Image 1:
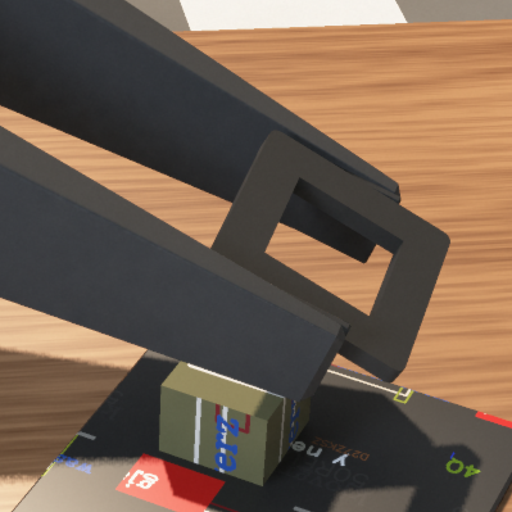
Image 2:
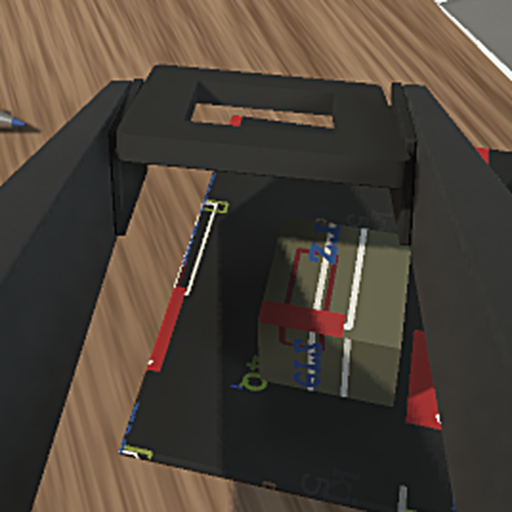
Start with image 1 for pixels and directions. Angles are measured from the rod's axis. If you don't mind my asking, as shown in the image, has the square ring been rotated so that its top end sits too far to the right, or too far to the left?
Its top end sits 24° too far to the right.

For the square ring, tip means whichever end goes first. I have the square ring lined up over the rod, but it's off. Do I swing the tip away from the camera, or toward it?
Toward the camera.

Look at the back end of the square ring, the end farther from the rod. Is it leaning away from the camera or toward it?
Toward it

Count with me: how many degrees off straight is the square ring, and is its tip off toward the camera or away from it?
11 degrees, away from the camera.

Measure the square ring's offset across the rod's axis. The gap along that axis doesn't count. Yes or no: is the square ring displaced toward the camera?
No

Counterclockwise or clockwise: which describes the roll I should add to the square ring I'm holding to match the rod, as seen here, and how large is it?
Clockwise, 9°.

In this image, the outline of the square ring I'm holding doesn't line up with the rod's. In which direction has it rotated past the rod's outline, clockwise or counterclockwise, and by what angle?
Counterclockwise, 9°.

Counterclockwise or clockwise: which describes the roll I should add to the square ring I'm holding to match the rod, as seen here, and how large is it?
Clockwise, 9°.

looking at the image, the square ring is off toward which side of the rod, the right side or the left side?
the right side

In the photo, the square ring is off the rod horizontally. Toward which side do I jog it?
The left side

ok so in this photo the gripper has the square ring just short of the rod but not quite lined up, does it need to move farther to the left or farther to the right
farther to the left
